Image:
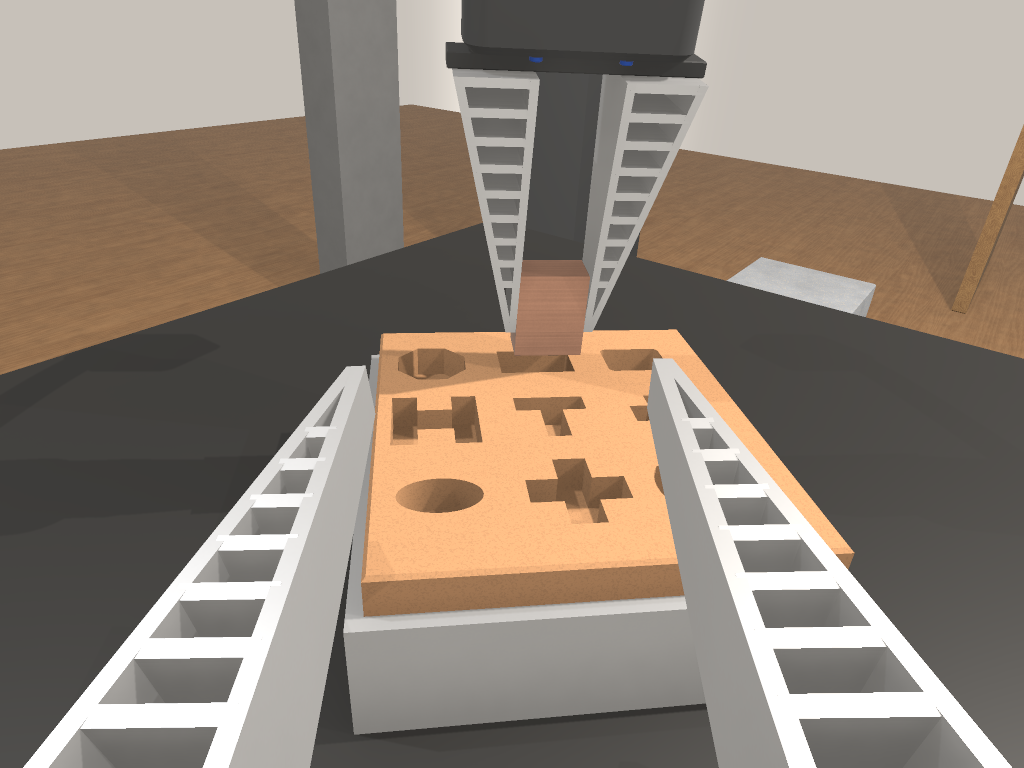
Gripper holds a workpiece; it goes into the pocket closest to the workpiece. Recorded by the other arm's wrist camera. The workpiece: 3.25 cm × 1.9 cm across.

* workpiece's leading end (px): (544, 345)
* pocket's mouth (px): (534, 361)
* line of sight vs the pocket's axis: 63 degrees
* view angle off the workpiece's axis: 60 degrees
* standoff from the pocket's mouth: 9.6 mm
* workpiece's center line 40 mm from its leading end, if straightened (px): (550, 269)
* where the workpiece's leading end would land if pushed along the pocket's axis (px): (543, 362)
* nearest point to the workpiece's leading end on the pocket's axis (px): (536, 344)

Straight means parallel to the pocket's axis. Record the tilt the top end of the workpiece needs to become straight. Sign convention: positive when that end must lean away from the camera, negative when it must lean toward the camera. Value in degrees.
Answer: 4°

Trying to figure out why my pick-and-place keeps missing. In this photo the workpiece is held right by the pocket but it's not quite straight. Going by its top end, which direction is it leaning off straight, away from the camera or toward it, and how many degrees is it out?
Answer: Toward the camera, 4°

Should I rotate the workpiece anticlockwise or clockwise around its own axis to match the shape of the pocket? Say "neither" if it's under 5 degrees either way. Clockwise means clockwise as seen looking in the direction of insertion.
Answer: neither

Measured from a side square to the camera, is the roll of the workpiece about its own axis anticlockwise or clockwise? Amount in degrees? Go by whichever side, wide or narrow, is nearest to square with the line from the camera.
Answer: anticlockwise, 11 degrees

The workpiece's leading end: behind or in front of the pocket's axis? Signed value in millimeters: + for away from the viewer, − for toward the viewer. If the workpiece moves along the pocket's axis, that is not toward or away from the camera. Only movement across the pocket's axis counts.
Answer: -0.9
